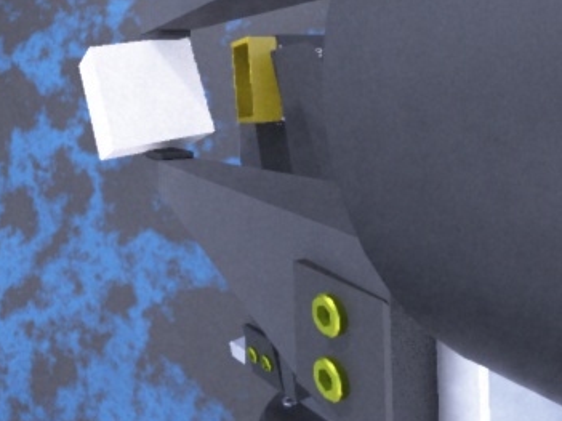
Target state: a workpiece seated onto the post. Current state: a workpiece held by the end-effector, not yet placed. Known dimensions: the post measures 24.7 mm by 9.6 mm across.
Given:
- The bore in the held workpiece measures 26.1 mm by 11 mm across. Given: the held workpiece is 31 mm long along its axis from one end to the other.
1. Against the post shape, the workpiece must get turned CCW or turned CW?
CW

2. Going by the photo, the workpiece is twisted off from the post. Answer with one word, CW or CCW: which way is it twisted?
CCW

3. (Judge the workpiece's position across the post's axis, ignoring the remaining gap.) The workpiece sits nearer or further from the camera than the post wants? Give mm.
Further, 7.9 mm.

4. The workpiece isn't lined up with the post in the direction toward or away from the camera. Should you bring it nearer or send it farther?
Nearer

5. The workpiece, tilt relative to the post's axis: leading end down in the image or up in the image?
up

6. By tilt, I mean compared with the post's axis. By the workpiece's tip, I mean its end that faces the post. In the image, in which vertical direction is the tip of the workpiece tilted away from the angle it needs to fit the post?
Up

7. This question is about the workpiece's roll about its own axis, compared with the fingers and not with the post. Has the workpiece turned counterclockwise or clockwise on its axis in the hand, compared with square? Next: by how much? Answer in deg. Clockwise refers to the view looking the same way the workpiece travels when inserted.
counterclockwise, 17°

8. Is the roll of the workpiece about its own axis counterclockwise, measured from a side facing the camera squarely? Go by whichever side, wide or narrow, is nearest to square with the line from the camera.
yes
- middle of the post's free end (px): (242, 80)
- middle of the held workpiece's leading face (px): (191, 89)
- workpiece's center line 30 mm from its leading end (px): (98, 104)
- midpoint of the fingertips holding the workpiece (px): (155, 95)
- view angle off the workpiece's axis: 64°
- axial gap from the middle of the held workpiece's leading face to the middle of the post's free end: 12.9 mm
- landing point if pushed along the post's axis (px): (229, 89)
